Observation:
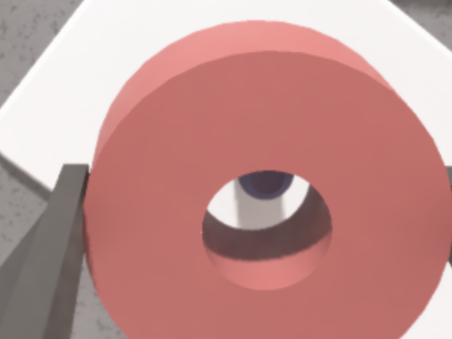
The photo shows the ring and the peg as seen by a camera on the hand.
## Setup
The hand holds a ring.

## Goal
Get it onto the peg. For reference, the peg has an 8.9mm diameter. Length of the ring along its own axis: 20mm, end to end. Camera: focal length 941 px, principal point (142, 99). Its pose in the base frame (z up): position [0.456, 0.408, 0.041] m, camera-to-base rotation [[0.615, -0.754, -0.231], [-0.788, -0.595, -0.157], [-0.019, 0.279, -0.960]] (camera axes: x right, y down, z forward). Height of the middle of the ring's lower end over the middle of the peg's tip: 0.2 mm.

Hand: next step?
It's lined up and straight, so guide it straight on.
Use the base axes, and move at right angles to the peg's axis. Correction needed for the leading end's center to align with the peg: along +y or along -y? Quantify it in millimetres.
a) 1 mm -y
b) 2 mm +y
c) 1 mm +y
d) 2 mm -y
d
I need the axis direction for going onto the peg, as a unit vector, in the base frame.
[0.00, 0.00, -1.00]
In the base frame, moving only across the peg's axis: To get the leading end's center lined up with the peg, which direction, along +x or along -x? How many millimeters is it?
1 mm +x
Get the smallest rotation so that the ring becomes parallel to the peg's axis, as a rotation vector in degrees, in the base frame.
[0, 0, 0]
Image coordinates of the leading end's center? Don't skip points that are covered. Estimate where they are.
(252, 177)
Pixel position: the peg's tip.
(267, 177)
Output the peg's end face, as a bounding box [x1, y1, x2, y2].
[249, 161, 284, 194]
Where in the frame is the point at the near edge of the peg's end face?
(262, 162)
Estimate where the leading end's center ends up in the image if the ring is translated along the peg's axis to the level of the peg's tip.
(252, 177)
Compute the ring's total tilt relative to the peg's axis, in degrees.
0
